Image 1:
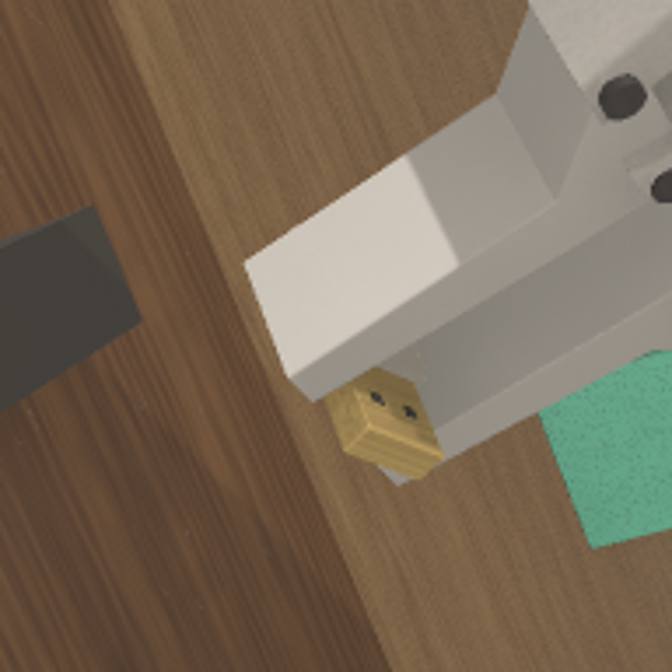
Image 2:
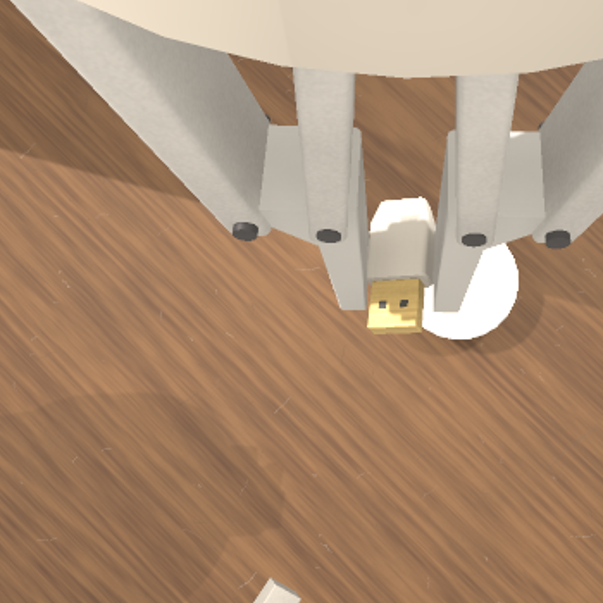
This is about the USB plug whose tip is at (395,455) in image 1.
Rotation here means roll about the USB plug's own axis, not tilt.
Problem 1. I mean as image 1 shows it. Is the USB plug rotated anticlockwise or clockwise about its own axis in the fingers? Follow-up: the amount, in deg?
anticlockwise, 20 deg
